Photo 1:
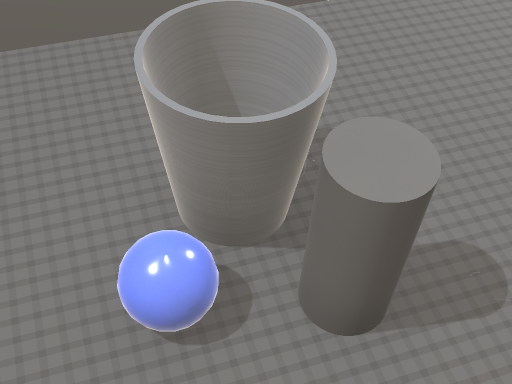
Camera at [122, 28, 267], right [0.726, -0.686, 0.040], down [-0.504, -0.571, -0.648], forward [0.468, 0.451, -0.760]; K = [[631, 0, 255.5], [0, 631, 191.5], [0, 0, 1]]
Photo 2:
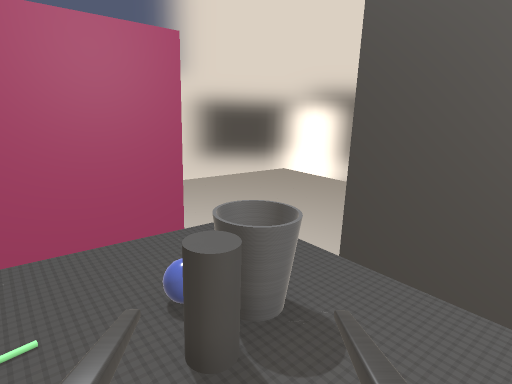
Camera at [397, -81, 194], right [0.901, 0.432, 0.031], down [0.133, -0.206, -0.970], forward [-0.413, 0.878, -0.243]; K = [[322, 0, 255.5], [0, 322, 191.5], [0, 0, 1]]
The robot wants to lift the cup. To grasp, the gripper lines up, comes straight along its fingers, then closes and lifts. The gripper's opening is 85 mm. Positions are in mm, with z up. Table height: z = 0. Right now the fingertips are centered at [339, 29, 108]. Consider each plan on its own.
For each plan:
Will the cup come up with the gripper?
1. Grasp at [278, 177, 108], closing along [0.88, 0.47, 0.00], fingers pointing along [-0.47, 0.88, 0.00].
No
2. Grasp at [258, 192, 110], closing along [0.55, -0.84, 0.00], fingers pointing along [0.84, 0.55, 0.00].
No
